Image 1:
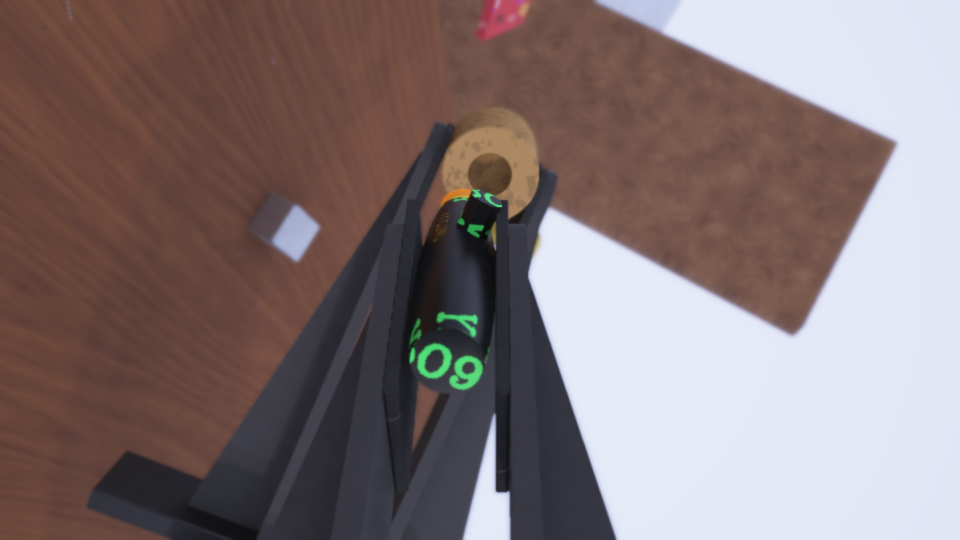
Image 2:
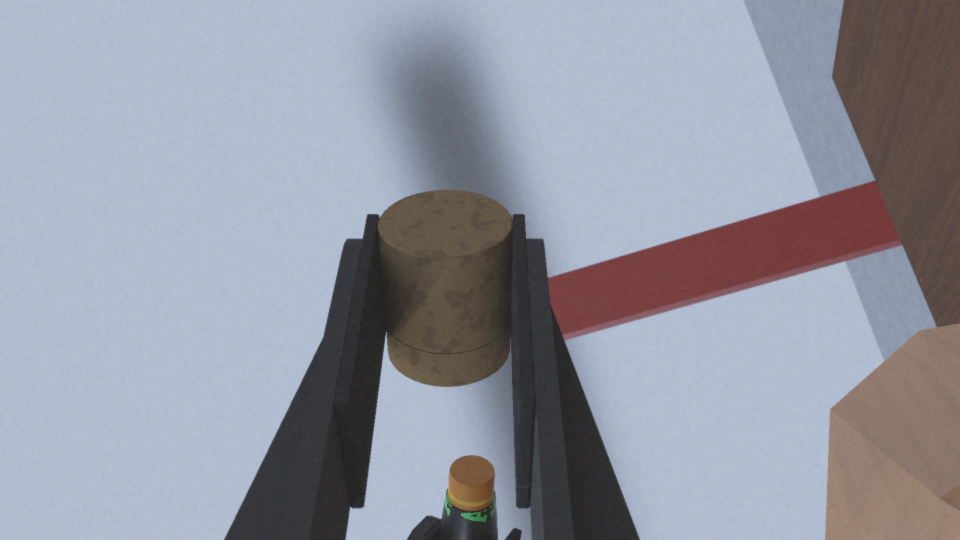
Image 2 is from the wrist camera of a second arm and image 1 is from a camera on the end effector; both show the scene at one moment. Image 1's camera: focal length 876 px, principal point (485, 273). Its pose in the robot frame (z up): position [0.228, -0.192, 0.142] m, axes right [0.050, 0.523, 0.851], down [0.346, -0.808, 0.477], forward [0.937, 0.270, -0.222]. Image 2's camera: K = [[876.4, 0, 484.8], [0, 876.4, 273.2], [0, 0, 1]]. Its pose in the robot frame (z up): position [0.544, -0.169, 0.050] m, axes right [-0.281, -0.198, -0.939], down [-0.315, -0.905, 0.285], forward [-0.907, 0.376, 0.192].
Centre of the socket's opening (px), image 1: (489, 174)
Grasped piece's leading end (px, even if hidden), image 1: (463, 210)
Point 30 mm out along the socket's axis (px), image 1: (485, 211)
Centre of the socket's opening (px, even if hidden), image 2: (449, 348)
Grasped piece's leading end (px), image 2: (472, 470)
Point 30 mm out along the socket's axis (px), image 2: (452, 467)
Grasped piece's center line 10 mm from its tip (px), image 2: (470, 507)
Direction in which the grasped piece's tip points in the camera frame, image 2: [0.05, -0.86, -0.50]
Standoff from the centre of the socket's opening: 28.6 mm
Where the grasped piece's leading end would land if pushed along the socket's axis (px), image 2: (470, 354)
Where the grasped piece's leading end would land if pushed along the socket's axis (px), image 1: (470, 175)
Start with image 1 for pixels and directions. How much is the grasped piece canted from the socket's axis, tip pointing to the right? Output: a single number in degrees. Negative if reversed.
-1.0
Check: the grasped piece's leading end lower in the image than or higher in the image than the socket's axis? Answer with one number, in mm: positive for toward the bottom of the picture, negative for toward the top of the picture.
+0.2
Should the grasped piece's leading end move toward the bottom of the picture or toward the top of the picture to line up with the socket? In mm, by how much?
0.2 mm up
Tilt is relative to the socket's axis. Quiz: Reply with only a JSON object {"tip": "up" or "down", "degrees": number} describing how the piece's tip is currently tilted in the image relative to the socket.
{"tip": "up", "degrees": 4.4}
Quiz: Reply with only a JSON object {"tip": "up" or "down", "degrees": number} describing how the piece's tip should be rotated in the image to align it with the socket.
{"tip": "down", "degrees": 4.4}
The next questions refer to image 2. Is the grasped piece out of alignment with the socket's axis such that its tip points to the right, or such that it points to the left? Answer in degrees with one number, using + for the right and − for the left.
+2.8
